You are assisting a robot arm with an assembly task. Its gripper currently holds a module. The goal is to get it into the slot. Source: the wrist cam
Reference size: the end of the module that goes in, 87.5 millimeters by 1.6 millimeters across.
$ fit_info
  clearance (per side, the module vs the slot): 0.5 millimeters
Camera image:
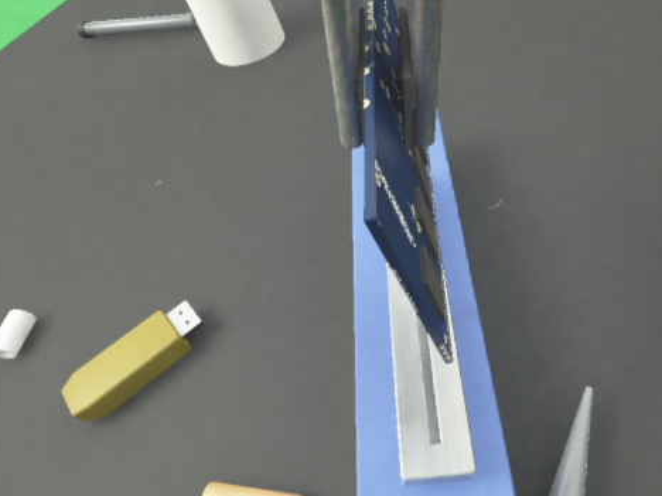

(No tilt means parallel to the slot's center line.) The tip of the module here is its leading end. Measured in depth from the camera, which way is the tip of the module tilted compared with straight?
Away from the camera
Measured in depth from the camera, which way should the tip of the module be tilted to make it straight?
Toward the camera
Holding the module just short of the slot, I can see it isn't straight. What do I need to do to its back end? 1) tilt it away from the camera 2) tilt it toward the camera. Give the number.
1
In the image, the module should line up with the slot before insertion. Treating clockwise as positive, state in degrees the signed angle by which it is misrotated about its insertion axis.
+2°
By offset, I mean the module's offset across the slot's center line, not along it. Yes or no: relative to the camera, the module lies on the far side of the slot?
Yes
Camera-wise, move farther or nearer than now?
Nearer
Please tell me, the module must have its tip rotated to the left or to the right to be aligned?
To the left.
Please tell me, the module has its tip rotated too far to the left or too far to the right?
Too far to the right.
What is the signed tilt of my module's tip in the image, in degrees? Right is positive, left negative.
16°
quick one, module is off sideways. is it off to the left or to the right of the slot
to the right
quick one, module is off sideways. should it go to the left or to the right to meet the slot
to the left
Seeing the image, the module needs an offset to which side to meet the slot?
The left
